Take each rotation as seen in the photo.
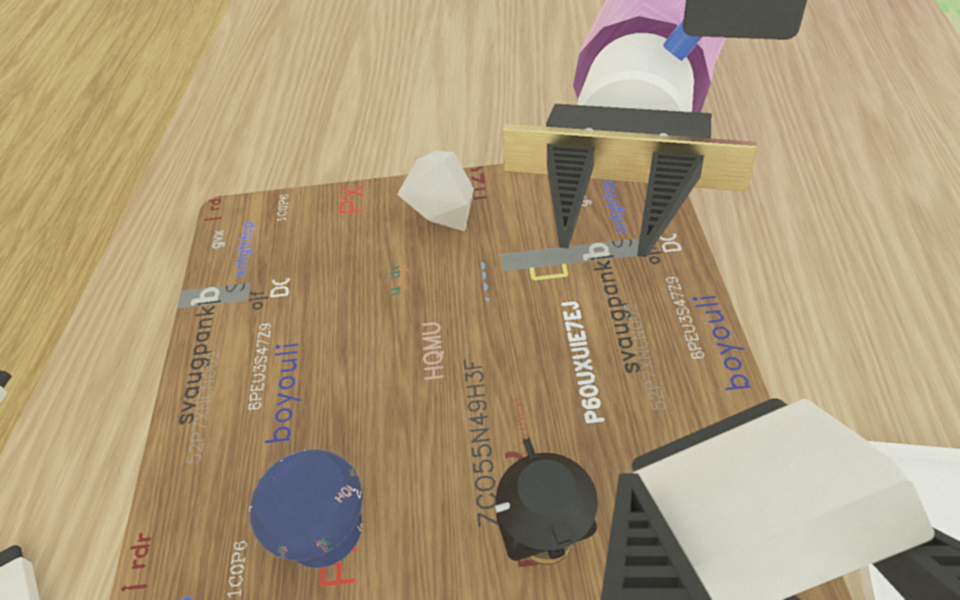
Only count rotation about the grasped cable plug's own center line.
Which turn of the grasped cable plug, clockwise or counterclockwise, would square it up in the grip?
clockwise
